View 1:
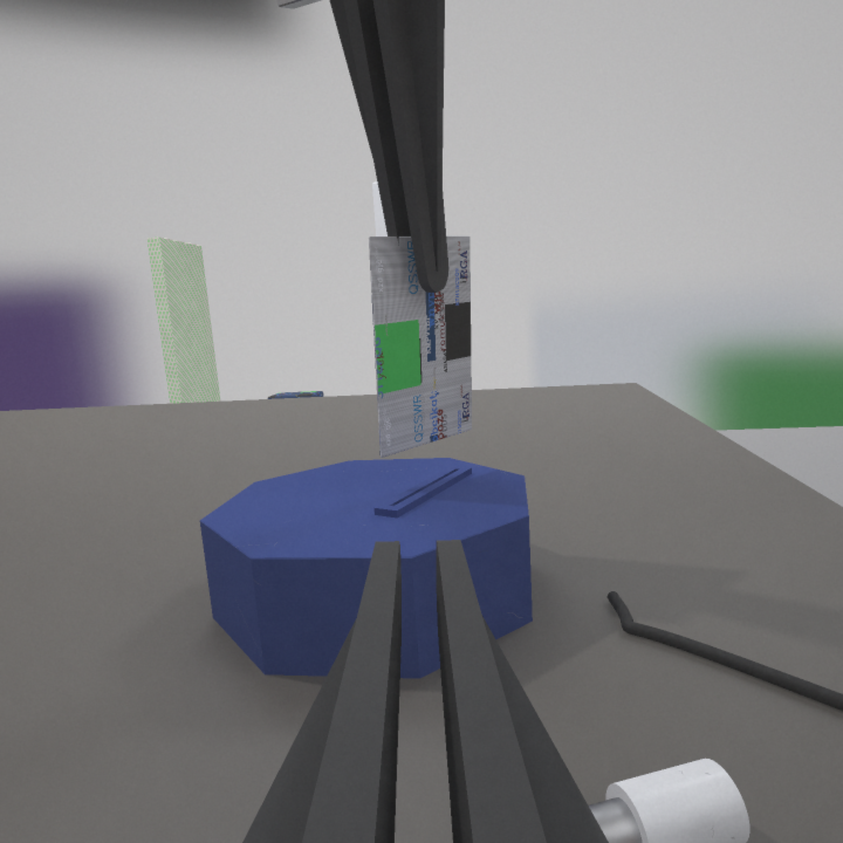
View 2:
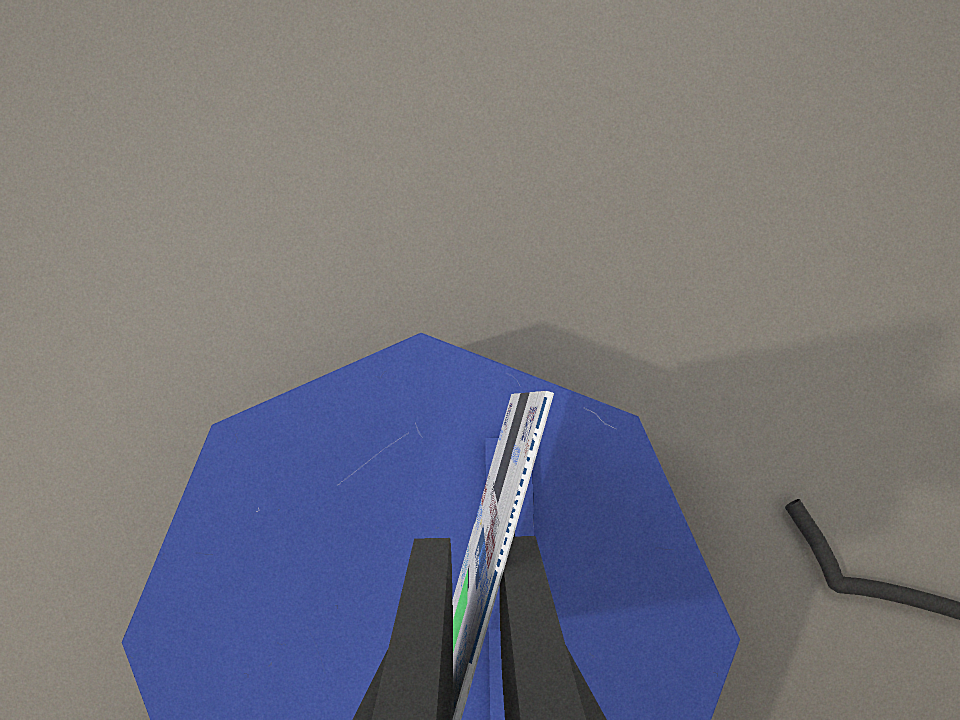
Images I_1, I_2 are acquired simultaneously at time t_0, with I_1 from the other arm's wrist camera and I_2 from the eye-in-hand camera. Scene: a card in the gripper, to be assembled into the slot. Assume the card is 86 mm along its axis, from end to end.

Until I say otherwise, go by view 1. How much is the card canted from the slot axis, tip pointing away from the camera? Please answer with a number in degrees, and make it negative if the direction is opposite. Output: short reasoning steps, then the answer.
If it were straight, the card would be seen about 78° from end-on
It's seen about 73° from end-on
Its tail end leans 78 - 73 = 5° towards the camera, so its tip points away from the camera
Answer: 5
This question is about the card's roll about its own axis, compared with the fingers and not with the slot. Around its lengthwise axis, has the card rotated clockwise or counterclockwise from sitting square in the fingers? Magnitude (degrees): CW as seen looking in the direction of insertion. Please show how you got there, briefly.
Across its tip, its midline runs from (383, 456) to (469, 430)
Square in the fingers, that would run from (397, 460) to (455, 427)
So it's rolled about 17° clockwise
Answer: clockwise, 17 degrees
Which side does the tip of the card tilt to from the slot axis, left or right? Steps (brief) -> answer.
Tip at (429, 442)
50 mm back along its center line: (425, 327)
If it were straight, that would be at (421, 326)
The difference has a component of 3.6 px right
At about 2.4 px/mm, that's 3.6 / 2.4 = 1.5 mm
Its tail end leans asin(1.5 / 50) = 2° that way, so its tip points left
Answer: left
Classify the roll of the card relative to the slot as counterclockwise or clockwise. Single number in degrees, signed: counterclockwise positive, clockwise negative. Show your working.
Across its tip, its midline runs from (383, 456) to (469, 430)
Matched to the slot, that would run from (397, 460) to (455, 427)
So it's rolled about 17° clockwise
Answer: -17
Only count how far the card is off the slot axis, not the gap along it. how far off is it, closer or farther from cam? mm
farther, 15.5 mm
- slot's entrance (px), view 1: (427, 485)
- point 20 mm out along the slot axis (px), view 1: (424, 438)
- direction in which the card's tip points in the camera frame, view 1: [0.03, 0.96, 0.27]
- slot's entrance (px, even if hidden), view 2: (511, 584)
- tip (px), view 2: (476, 523)
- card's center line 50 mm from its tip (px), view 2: (478, 571)
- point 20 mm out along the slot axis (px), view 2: (508, 599)
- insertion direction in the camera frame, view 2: [0.06, 0.10, 0.99]
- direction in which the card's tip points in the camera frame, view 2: [-0.01, 0.04, 1.00]
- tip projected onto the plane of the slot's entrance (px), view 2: (481, 518)
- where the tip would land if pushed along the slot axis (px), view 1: (431, 475)
